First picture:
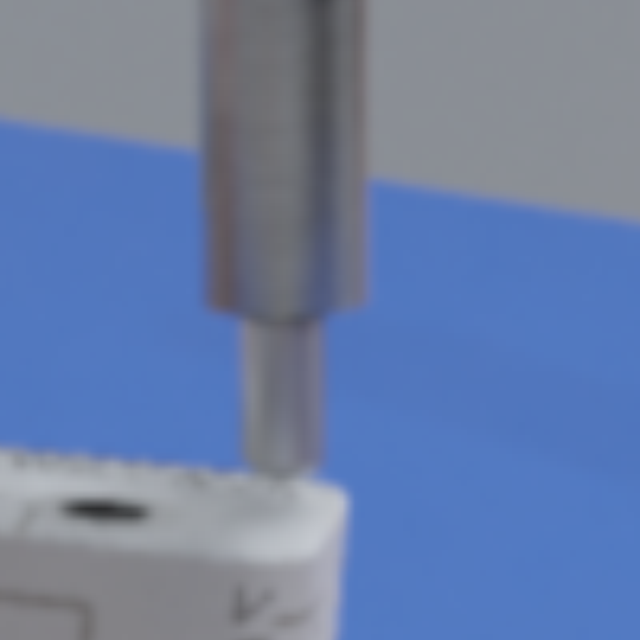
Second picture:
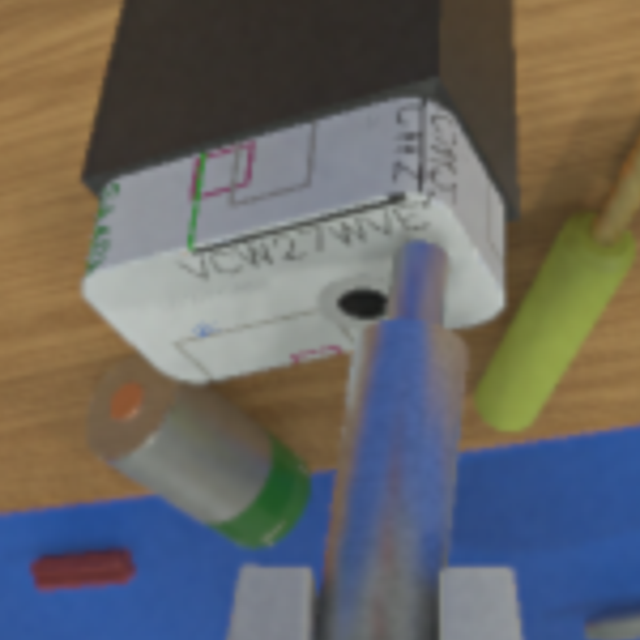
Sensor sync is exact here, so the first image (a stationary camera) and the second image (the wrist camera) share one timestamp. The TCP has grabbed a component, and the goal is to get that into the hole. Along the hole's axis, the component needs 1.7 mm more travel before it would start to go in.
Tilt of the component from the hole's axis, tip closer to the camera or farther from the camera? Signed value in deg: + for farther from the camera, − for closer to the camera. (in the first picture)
0
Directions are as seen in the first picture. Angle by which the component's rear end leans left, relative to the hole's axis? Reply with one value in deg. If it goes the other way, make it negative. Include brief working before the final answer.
Tip at [284, 472]
20 mm back along its center line: [283, 161]
If it were straight, that would be at [311, 162]
The difference has a component of 28.0 px left
At about 15.96 px/mm, that's 28.0 / 15.96 = 1.8 mm
Its rear end leans asin(1.8 / 20) = 5° that way, so its tip points right
=> 5
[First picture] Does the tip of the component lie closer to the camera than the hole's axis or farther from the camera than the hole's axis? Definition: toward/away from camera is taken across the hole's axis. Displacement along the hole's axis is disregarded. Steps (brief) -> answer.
The first picture: tip at [284, 472], hole at [104, 511]
The second picture: tip at [422, 251], hole at [364, 304]
Let g be the gap along the axis, d the offset away from the first picture's camera, and s the offset to the right in the first picture
s ≈ 11.2 mm
In the first picture it looks 3.2 mm out along the axis: 0.97 g + 0.23 d = 3.2
In the second picture it looks -5.4 mm out along the axis: 0.83 g - 0.47 d - 0.32 s = -5.4
Solving: g = 1.7 mm, d = 6.8 mm
=> Farther
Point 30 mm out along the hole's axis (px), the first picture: [140, 34]
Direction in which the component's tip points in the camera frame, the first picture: [0.04, 0.95, 0.30]
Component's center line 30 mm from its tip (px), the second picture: [388, 539]
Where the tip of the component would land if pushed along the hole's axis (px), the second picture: [423, 236]
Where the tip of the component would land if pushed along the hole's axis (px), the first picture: [282, 499]
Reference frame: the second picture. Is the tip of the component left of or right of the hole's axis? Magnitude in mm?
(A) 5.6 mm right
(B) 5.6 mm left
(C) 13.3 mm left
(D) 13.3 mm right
A
